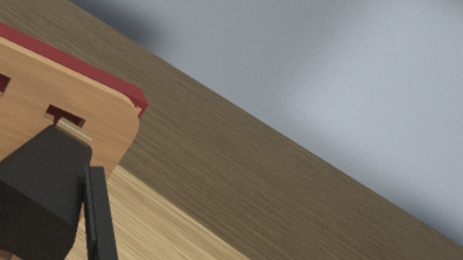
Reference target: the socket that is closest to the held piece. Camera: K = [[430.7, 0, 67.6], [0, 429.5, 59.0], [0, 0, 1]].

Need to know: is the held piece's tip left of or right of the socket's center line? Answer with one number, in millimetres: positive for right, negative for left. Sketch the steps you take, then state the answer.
Tip at [70, 139], socket at [59, 128]
Gap along the axis ≈ 7.1 mm
Pushed straight in, it lands at [69, 132]
Its miss has a component of 10.6 px right
Scale that way ≈ 1.96 px/mm
Offset = 10.6 / 1.96 = 5.4 mm
=> +5.4
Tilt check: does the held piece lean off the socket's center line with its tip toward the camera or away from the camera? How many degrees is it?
Away, 9°
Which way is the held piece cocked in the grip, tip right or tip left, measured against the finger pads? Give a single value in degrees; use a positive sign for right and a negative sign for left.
+16
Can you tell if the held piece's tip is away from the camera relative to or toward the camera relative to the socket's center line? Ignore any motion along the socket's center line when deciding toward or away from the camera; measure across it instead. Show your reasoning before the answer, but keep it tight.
Tip at [70, 139], socket at [59, 128]
Gap along the axis ≈ 7.1 mm
Pushed straight in, it lands at [69, 132]
Its miss has a component of 4.9 px away from the camera
Scale that way ≈ 1.7 px/mm
Offset = 4.9 / 1.7 = 2.9 mm
=> Away
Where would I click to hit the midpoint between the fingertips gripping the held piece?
[31, 178]
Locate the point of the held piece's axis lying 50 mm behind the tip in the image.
[37, 191]
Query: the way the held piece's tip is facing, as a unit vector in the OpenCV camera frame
[0.26, -0.22, 0.94]
